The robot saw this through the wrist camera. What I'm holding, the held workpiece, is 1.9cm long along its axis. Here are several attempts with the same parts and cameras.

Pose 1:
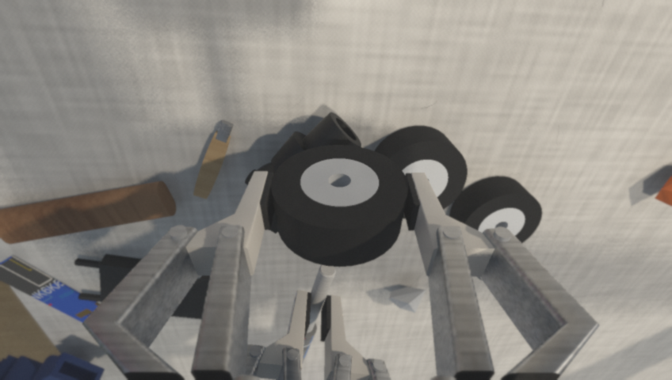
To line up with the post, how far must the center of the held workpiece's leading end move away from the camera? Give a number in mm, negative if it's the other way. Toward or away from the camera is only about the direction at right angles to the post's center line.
2.4
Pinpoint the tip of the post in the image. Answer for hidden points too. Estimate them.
(327, 269)
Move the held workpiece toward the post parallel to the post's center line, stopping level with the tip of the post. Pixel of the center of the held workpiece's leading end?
(320, 270)
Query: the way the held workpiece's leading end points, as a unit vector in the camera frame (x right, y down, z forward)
[-0.01, 0.78, 0.63]

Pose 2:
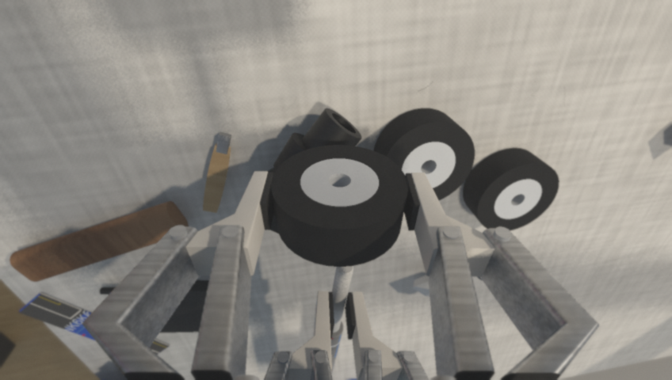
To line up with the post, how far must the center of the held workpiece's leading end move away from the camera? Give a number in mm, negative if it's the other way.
2.1
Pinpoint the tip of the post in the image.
(345, 266)
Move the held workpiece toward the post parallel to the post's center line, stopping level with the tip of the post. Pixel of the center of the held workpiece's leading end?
(330, 267)
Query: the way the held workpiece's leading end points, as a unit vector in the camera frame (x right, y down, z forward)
[-0.01, 0.78, 0.63]

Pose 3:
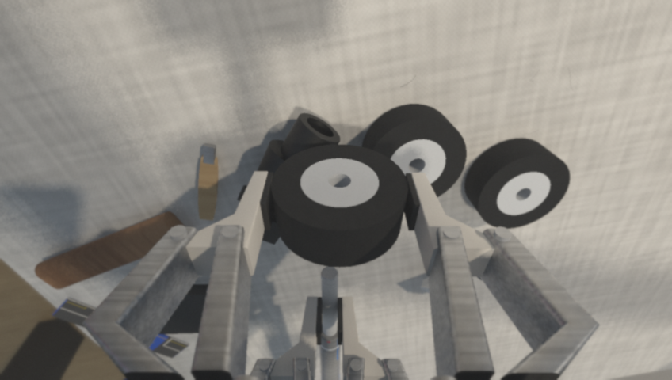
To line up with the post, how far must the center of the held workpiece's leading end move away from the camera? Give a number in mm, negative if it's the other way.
-2.8
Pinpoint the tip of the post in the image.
(329, 272)
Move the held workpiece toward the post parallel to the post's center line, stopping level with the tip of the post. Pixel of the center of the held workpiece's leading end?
(337, 267)
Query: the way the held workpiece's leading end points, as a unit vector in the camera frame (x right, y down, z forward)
[-0.01, 0.77, 0.64]

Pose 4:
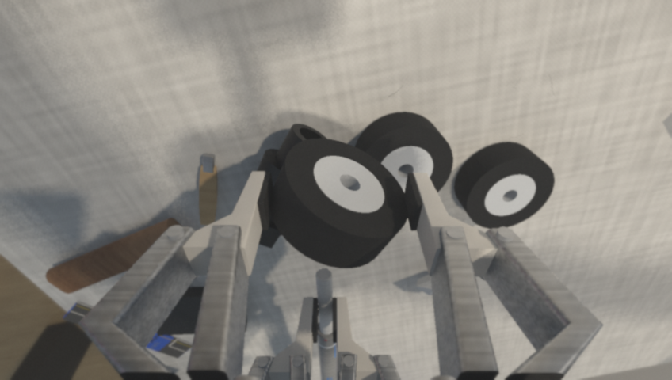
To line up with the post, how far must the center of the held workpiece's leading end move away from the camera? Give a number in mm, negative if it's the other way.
1.4
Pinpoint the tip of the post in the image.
(323, 274)
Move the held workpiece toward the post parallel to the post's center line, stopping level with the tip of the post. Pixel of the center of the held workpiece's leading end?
(331, 276)
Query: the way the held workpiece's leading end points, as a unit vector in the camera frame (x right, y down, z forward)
[-0.41, 0.68, 0.61]
